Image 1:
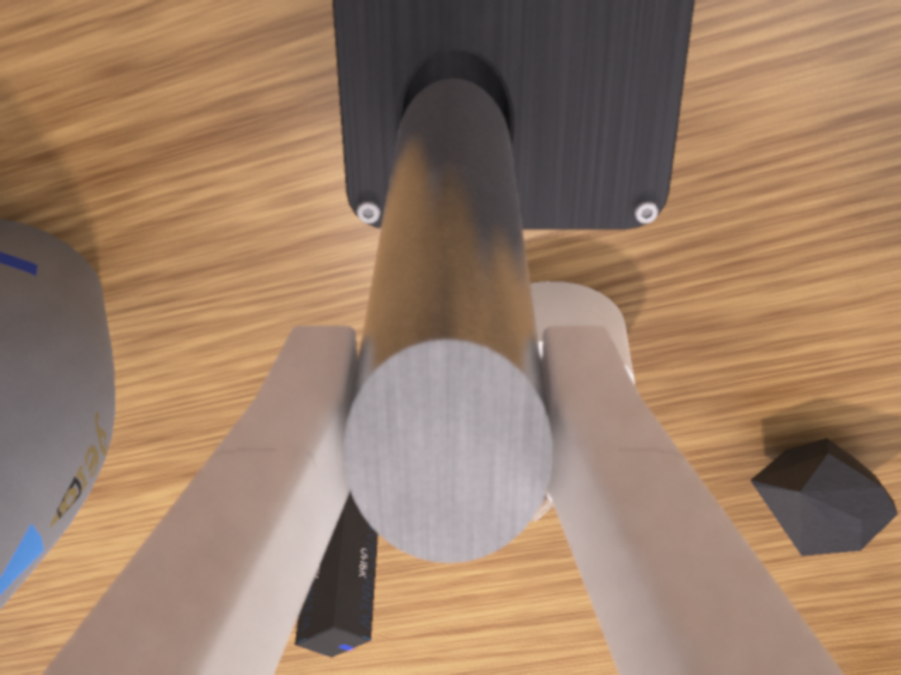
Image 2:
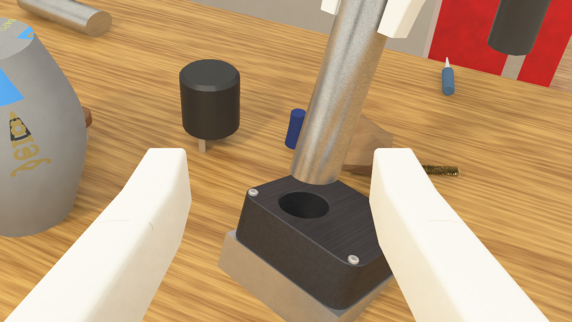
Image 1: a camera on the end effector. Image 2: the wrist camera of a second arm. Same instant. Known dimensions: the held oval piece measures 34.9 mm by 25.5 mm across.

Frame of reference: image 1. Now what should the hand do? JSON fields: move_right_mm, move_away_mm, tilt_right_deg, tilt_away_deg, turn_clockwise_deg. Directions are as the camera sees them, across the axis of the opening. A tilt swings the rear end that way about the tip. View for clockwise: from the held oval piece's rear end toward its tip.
{"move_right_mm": 0.4, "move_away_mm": 0.0, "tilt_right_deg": 0, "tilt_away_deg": 0, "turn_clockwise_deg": 0}
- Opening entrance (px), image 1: x=455, y=127
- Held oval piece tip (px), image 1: x=453, y=157
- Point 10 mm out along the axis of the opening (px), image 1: x=455, y=141
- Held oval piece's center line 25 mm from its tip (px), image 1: x=452, y=203
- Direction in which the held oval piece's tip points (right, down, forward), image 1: [0.00, -0.53, 0.84]
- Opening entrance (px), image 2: x=304, y=203
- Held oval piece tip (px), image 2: x=314, y=172
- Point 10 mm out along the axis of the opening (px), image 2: x=309, y=188
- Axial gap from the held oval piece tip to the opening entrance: 21 mm
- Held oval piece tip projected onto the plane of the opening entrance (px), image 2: x=304, y=203
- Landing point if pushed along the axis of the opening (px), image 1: x=453, y=127
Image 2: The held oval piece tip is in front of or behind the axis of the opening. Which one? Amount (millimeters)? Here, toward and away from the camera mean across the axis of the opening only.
0 mm
